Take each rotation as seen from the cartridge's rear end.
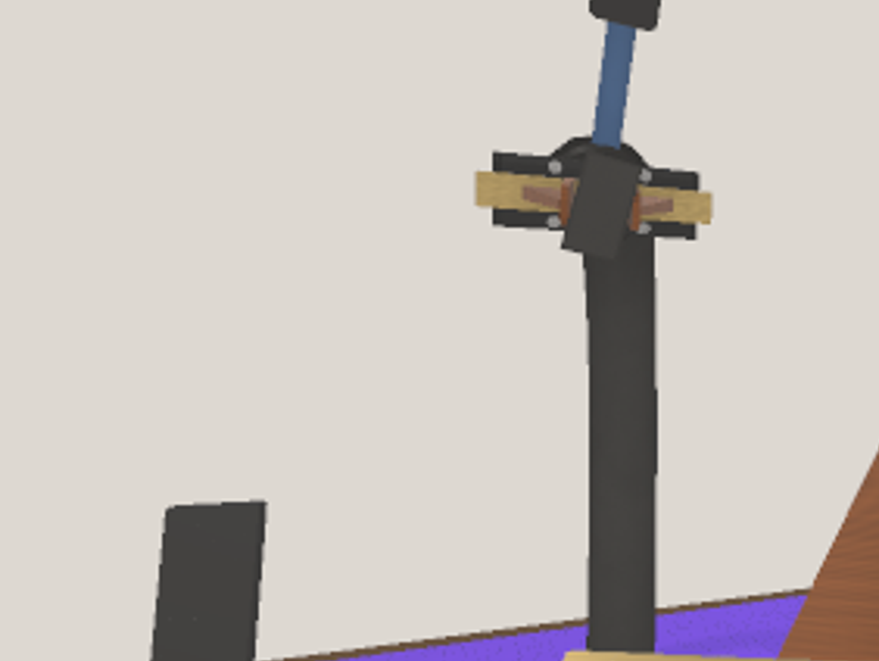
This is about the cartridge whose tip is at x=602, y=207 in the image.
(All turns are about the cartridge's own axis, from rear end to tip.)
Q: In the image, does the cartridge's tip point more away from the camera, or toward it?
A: toward

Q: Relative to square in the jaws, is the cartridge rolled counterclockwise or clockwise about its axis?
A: counterclockwise
